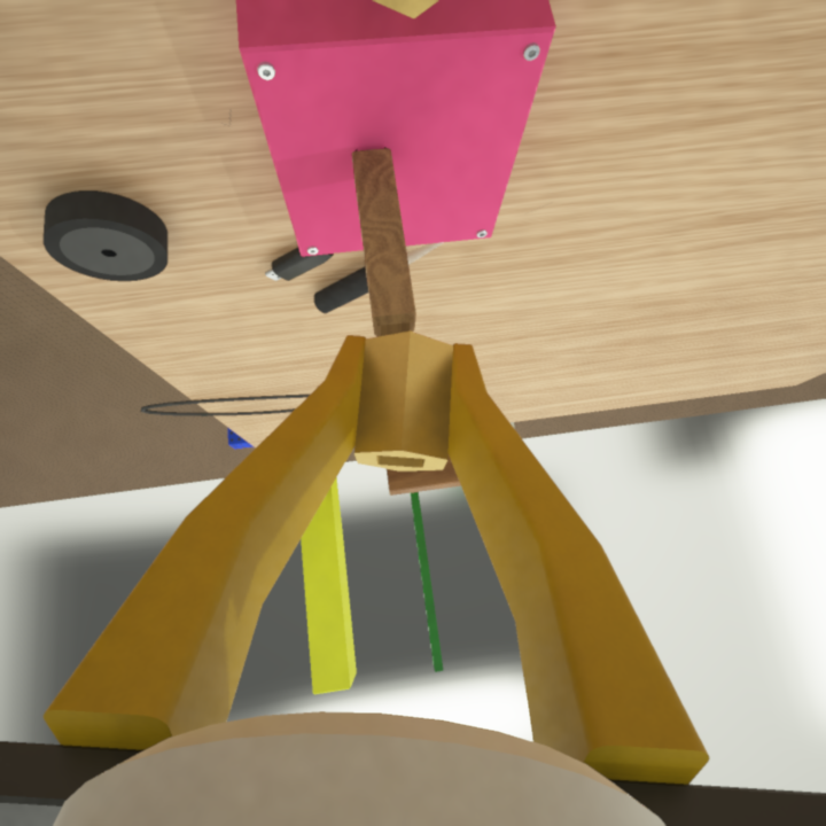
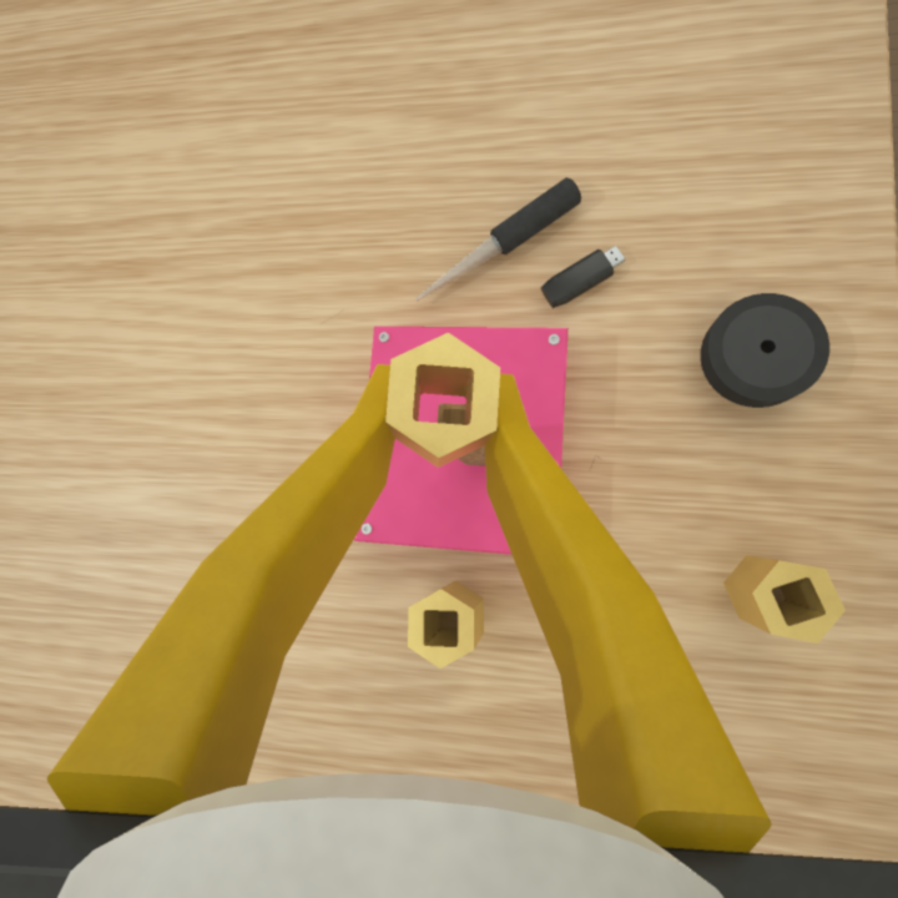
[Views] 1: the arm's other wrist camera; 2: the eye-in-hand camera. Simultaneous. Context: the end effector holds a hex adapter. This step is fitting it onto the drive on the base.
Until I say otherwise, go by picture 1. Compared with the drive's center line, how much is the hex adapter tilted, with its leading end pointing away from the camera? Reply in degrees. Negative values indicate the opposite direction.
2
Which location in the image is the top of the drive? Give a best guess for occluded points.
[395, 330]
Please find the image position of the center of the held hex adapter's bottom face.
[408, 351]
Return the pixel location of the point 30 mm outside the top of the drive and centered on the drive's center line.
[409, 427]
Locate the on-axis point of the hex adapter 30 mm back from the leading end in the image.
[401, 450]
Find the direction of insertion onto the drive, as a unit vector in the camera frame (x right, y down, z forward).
[-0.14, -0.95, 0.27]
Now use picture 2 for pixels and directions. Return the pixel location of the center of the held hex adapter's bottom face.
[441, 417]
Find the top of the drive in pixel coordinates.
[456, 423]
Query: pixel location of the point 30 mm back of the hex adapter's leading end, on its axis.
[443, 397]
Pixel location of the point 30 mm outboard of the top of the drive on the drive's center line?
[436, 402]
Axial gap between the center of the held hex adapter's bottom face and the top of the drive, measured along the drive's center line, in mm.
7.1 mm
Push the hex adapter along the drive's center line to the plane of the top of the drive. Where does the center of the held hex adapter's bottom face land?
[446, 422]
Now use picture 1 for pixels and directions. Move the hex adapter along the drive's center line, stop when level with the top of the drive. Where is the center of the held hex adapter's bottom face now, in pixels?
[405, 329]
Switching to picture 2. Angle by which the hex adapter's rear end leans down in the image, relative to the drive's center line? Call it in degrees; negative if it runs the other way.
2
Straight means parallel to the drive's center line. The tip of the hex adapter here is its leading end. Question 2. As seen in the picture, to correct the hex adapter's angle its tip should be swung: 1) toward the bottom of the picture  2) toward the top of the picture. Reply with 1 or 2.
1
